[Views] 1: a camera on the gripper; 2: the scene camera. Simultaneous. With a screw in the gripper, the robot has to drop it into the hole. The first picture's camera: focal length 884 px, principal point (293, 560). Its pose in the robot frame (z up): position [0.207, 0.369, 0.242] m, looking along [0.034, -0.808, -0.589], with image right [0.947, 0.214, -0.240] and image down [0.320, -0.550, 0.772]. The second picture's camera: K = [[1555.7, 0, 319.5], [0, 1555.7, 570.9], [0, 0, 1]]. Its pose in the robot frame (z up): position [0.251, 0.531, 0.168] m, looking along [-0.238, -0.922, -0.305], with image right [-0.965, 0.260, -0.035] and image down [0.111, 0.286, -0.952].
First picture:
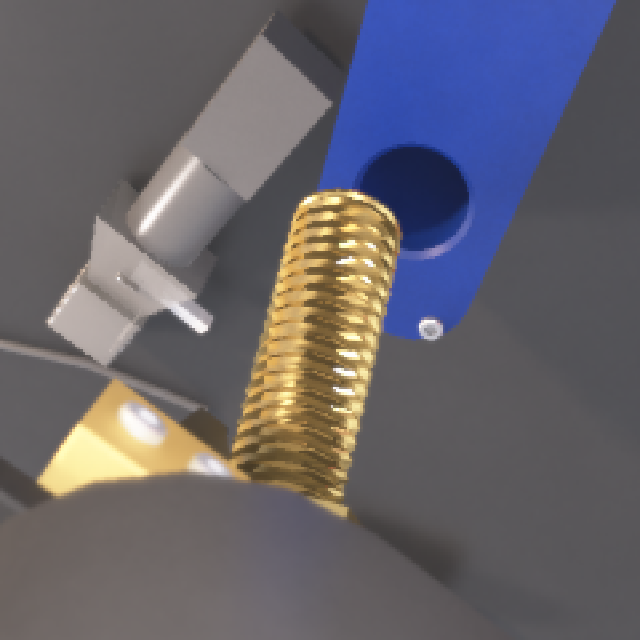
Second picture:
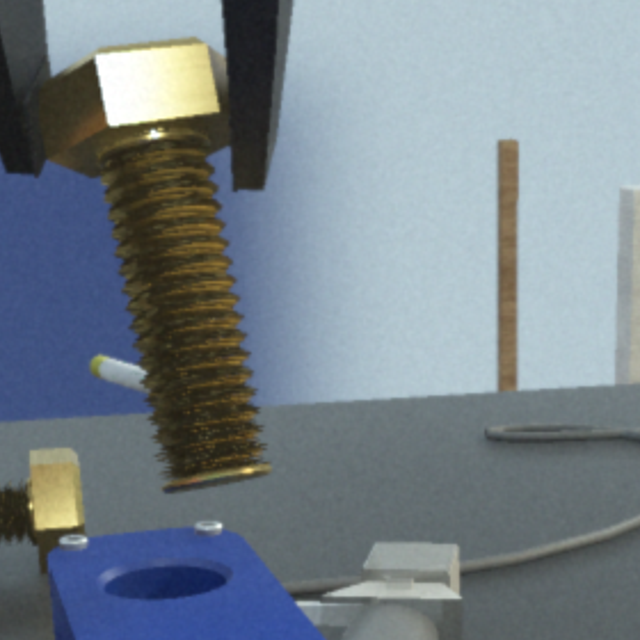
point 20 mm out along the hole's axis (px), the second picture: (157, 465)
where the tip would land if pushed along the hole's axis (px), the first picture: (366, 178)
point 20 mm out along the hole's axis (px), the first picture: (393, 264)

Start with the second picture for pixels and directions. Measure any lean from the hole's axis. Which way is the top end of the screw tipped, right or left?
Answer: It's tipped left.

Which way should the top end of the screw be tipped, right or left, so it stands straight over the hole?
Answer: It should be tipped right.

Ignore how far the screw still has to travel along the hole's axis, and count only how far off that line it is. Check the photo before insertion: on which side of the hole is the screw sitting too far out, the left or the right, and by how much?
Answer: The right, 10.0 mm

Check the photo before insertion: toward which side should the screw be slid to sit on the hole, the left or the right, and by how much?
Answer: The left, 10.0 mm
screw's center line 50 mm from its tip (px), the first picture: (286, 478)
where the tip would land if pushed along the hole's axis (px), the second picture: (222, 574)
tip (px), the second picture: (217, 483)
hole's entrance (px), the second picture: (165, 577)
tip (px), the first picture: (348, 225)

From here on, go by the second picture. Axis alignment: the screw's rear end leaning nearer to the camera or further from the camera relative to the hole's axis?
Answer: further

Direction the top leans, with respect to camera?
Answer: Away from the camera.

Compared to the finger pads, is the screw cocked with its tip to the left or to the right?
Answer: right
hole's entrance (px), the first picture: (412, 204)
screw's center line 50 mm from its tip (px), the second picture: (161, 194)
